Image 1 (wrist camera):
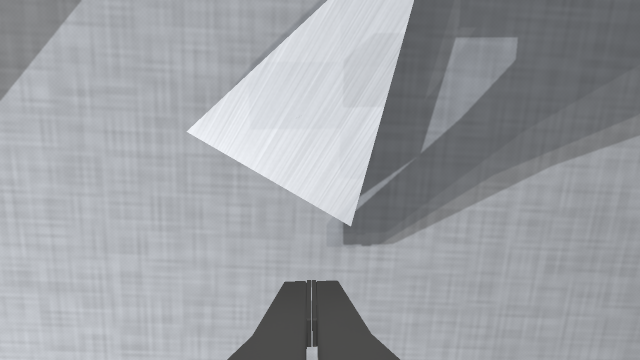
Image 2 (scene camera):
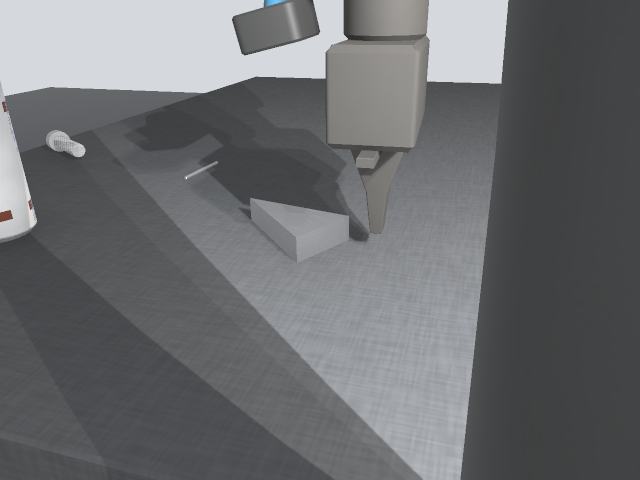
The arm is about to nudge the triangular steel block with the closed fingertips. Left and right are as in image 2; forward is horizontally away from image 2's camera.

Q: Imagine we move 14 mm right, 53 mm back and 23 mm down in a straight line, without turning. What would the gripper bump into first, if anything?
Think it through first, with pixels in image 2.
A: Path of the gripper's tip: (377, 229) to (405, 294)
Height above the table: 16 mm to -8 mm
After 40 mm, a finger hits the table at (390, 270).
Answer: The table
